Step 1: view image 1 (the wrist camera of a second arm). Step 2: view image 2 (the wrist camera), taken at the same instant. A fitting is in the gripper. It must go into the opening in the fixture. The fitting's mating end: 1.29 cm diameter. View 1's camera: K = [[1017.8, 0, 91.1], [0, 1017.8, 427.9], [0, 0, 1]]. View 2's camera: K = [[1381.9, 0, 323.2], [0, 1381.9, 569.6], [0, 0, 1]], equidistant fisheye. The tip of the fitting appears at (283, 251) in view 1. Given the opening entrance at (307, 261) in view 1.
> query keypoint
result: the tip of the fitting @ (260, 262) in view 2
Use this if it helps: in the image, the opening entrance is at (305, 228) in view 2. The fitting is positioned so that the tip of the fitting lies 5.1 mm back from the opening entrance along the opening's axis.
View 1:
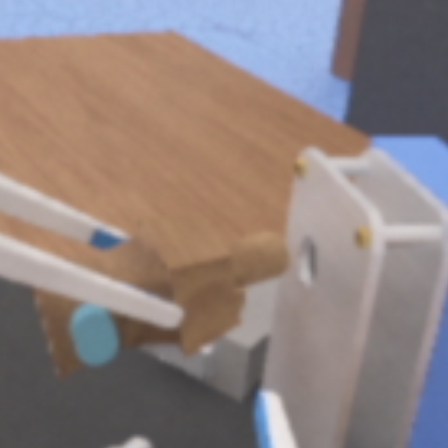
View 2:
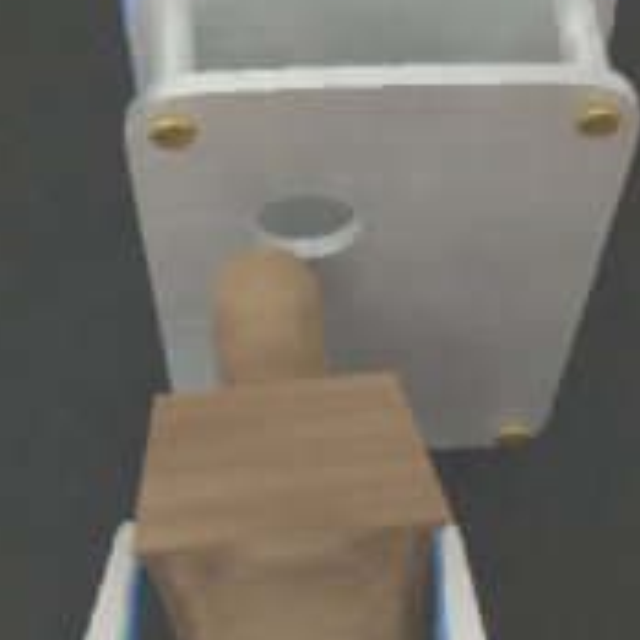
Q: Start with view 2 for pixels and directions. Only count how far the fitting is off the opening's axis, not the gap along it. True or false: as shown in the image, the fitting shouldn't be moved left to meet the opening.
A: True
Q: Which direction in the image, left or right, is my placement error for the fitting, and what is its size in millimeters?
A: Left, 5.7 mm
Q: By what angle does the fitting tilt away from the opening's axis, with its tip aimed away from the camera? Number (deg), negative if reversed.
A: -15
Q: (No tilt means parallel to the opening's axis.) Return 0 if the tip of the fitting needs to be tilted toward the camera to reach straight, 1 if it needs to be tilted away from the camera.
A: 1
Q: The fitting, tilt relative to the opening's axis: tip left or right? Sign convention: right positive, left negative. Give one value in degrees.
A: -4
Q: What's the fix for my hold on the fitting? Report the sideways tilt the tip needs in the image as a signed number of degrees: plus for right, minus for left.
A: 4°
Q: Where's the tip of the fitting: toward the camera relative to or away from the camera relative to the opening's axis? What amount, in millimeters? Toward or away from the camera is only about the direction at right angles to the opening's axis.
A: 0.6 mm toward
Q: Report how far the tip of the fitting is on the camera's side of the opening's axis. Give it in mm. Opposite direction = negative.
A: 0.6
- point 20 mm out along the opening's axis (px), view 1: (235, 263)
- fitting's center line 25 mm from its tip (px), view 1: (195, 276)
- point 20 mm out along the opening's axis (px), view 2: (313, 370)
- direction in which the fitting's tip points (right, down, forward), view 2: [-0.11, -0.99, 0.11]
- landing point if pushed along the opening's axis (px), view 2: (258, 227)
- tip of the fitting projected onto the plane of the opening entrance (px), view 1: (301, 251)
